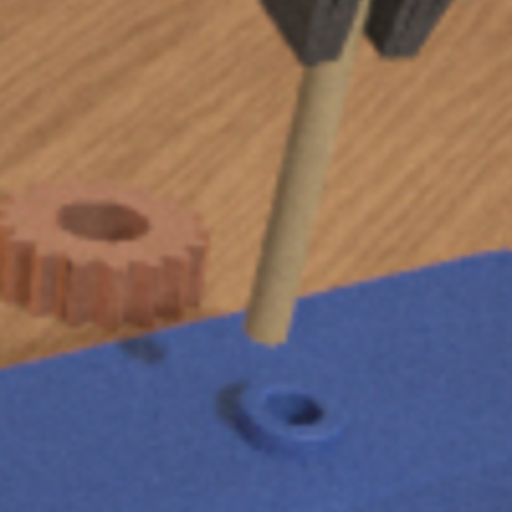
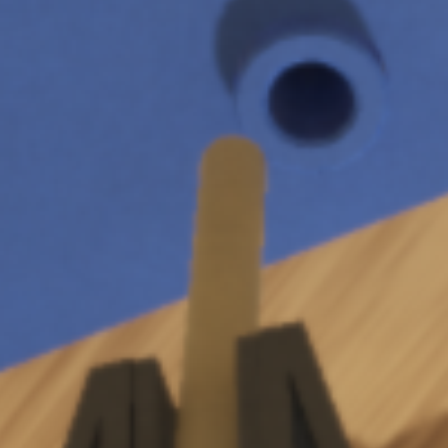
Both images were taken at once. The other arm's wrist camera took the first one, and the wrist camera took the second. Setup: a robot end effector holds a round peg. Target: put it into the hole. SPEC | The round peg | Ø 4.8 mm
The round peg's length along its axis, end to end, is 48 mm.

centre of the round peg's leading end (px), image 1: (264, 332)
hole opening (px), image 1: (293, 405)
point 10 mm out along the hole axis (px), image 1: (313, 328)
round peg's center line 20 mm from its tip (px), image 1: (303, 169)
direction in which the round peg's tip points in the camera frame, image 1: [-0.20, 0.84, 0.51]
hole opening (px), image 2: (310, 103)
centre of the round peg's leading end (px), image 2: (233, 165)
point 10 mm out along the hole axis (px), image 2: (310, 158)
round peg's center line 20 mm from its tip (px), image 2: (225, 289)
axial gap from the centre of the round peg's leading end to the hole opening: 9.7 mm
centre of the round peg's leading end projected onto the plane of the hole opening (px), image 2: (236, 112)
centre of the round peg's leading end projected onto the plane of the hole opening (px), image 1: (245, 407)
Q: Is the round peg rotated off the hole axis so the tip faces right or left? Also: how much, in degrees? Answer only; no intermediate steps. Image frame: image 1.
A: 0°
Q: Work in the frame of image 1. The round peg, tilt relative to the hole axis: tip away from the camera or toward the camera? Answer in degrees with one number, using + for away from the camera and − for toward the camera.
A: 0
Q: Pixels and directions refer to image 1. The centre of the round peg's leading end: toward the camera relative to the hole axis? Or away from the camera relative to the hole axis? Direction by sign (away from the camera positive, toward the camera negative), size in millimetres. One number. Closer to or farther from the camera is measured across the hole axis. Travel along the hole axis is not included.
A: -2.8
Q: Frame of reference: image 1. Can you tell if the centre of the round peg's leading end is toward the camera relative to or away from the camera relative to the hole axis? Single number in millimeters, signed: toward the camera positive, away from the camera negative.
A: 2.8
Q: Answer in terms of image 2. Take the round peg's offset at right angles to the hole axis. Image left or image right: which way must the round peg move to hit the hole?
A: Image right
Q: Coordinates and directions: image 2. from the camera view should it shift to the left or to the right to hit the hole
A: to the right
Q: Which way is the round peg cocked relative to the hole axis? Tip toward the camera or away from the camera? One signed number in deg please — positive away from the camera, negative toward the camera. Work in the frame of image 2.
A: 1
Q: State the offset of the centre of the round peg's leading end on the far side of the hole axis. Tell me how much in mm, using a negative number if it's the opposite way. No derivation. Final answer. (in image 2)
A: 0.9
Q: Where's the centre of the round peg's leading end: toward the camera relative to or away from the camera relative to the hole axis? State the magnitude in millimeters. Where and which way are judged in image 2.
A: 0.9 mm away
